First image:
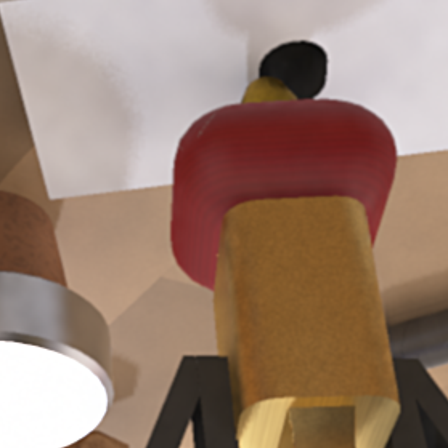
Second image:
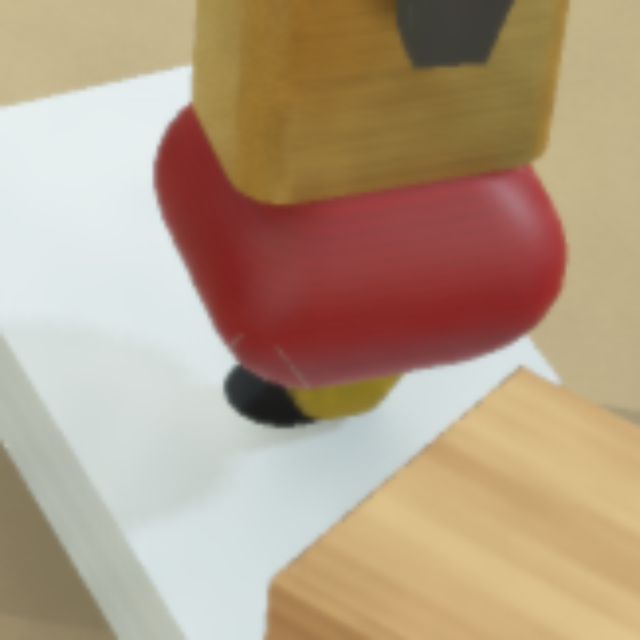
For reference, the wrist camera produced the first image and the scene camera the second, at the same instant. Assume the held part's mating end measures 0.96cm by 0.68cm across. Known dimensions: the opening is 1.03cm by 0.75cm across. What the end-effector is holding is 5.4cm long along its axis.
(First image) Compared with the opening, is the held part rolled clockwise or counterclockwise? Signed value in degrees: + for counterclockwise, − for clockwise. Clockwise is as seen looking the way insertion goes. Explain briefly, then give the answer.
Across its tip, its midline runs from (244, 96) to (282, 94)
Matched to the opening, that would run from (244, 98) to (282, 93)
So it's rolled about 6° clockwise
So: -6
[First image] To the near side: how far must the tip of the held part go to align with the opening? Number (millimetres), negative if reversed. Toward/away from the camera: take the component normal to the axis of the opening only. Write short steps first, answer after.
The first image: tip at (263, 95), opening at (292, 75)
The second image: tip at (338, 395), opening at (299, 384)
Let g be the gap along the axis, d the offset away from the first image's camera, and s the offset to the right in the first image
s ≈ -3.4 mm
In the first image it looks 1.5 mm out along the axis: 0.73 g + 0.69 d + 0.01 s = 1.5
In the second image it looks 2.5 mm across the axis (right is positive): 0.83 d - 0.56 s = 2.5
Solving: g = 1.4 mm, d = 0.7 mm
So: +0.7
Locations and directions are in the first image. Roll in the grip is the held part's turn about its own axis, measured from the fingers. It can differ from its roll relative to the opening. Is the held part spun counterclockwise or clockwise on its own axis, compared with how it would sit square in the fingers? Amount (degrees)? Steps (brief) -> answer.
Across its tip, its midline runs from (244, 96) to (282, 94)
Square in the fingers, that would run from (244, 95) to (282, 96)
So it's rolled about 7° counterclockwise
So: counterclockwise, 7°
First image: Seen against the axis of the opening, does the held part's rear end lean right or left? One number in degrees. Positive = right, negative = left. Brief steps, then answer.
Tip at (263, 95)
30 mm back along its center line: (292, 323)
If it were straight, that would be at (298, 322)
The difference has a component of 6.1 px left
At about 10.57 px/mm, that's 6.1 / 10.57 = 0.6 mm
Its rear end leans asin(0.6 / 30) = 1° that way, so its tip points right
So: -1
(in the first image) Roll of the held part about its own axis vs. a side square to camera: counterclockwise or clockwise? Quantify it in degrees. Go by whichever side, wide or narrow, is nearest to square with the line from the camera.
clockwise, 10°
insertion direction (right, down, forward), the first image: [0.00, -0.87, 0.50]
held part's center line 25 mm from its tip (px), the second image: (372, 82)
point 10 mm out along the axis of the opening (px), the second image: (310, 264)
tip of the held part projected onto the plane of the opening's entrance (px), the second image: (336, 412)
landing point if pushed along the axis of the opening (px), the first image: (262, 86)
